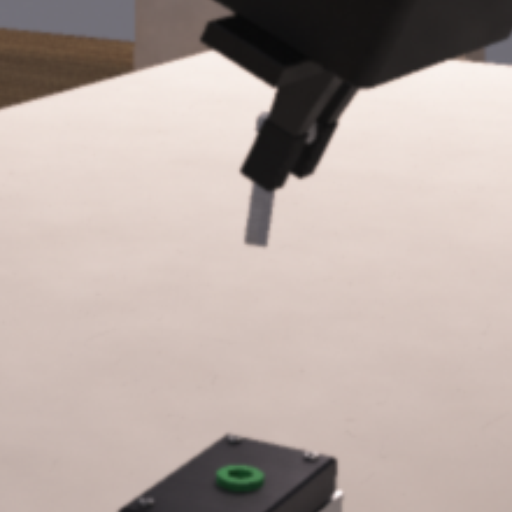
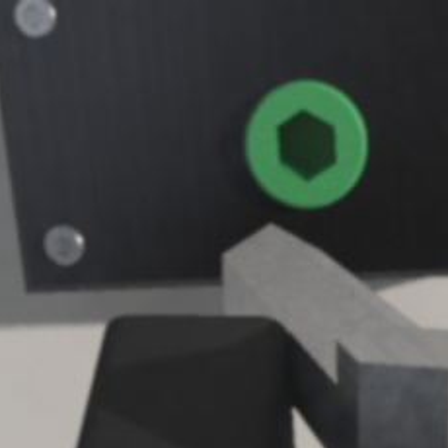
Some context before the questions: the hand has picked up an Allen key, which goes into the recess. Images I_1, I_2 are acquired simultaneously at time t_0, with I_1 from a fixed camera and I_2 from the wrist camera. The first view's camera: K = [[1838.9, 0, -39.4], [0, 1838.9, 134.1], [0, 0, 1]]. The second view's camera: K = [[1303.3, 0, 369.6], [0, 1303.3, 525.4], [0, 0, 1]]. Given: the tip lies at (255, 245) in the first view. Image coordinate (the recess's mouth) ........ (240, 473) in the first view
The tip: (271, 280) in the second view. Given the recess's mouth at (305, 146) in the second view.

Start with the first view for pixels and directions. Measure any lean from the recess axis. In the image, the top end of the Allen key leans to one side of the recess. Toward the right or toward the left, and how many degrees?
Toward the right, 7°

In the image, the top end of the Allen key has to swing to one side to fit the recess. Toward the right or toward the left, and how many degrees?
Toward the left, 7°

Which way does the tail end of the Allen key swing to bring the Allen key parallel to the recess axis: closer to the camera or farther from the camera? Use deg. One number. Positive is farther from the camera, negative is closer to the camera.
-14

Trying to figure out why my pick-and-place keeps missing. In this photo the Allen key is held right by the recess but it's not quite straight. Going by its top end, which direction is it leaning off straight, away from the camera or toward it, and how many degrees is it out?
Away from the camera, 14°

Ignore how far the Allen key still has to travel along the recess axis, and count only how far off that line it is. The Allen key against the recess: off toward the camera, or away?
away

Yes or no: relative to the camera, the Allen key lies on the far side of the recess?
Yes

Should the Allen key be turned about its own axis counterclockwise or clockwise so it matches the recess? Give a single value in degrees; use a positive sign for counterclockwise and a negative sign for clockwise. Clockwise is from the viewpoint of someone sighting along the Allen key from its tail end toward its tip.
3

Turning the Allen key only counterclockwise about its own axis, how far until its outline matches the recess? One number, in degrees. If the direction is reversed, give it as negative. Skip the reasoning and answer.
3

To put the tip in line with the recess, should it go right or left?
Left

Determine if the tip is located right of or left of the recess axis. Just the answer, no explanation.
Right
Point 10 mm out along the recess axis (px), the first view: (240, 438)
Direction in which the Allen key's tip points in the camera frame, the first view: [-0.15, 0.99, 0.00]
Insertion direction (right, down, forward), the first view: [0.01, 0.98, 0.21]
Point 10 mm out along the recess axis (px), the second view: (298, 155)
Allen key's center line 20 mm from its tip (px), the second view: (349, 359)
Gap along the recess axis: 63.8 mm
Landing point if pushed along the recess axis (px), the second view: (322, 166)
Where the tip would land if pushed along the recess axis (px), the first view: (250, 473)
